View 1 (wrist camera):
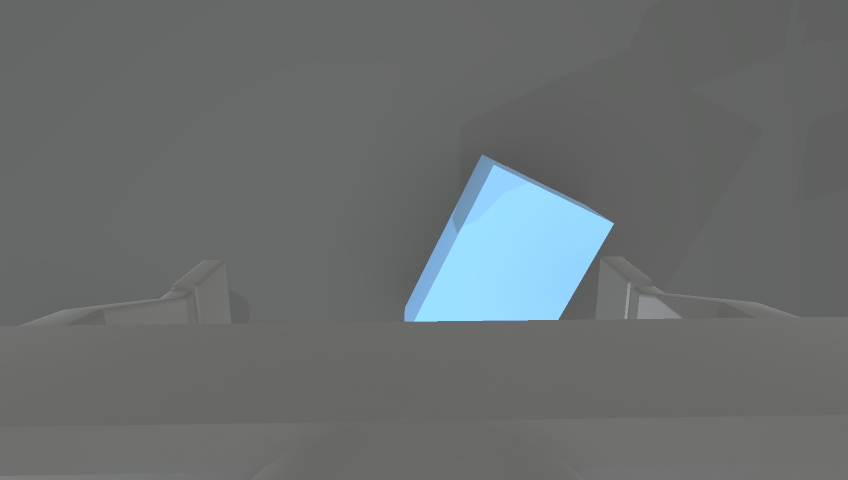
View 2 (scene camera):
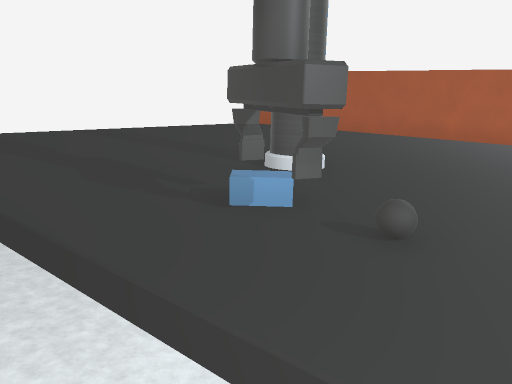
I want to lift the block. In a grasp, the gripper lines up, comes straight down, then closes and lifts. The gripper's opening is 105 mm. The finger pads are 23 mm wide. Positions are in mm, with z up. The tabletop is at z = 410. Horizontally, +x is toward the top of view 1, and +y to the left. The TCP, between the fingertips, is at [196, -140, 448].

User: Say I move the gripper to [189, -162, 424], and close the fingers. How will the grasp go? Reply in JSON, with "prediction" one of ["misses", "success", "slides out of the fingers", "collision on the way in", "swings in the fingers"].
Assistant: {"prediction": "success"}

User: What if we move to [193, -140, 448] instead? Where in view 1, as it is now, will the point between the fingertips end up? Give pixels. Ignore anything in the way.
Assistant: [414, 311]

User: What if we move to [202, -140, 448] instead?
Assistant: [414, 281]

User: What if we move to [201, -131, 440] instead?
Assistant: [384, 277]
